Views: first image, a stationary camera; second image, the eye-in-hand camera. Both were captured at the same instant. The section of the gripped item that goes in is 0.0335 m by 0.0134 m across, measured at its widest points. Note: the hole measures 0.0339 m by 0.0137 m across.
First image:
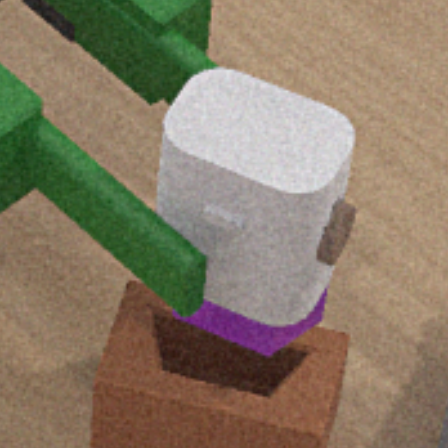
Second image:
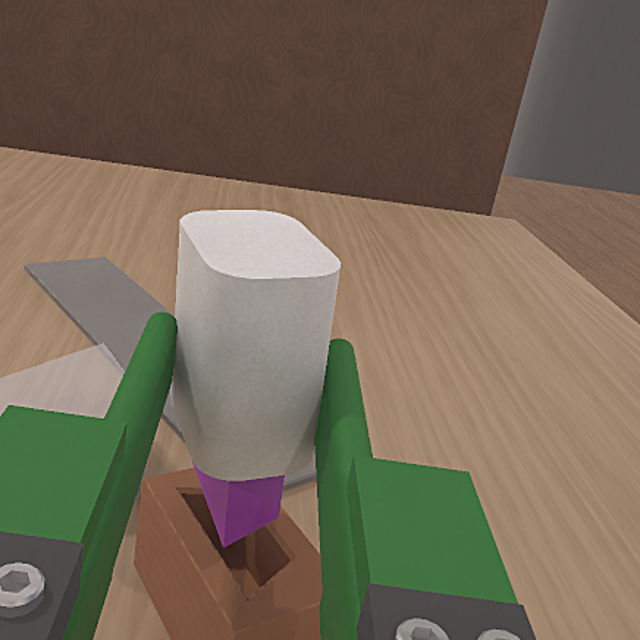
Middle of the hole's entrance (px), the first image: (223, 355)
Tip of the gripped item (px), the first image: (234, 315)
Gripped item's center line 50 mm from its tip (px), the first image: (255, 155)
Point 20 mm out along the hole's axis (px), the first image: (229, 299)
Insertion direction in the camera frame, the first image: [0.02, 0.63, 0.78]
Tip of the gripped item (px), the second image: (232, 490)
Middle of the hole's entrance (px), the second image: (239, 530)
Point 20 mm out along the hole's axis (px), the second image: (252, 454)
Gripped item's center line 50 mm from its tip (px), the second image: (253, 276)
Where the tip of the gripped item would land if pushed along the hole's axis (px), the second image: (226, 530)
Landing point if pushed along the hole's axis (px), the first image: (230, 345)
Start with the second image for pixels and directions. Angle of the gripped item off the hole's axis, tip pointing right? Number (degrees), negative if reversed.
3
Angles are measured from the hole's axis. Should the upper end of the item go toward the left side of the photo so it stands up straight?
No
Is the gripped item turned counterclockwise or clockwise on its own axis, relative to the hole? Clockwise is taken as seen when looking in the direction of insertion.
Clockwise
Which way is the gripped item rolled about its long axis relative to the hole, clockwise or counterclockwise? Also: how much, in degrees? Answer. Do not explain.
Clockwise, 11°
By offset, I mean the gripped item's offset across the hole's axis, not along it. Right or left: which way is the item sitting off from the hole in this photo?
left
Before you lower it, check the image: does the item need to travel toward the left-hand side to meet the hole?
No
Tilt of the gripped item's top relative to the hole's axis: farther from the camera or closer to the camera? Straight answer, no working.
Closer
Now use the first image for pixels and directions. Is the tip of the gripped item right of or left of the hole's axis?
Right
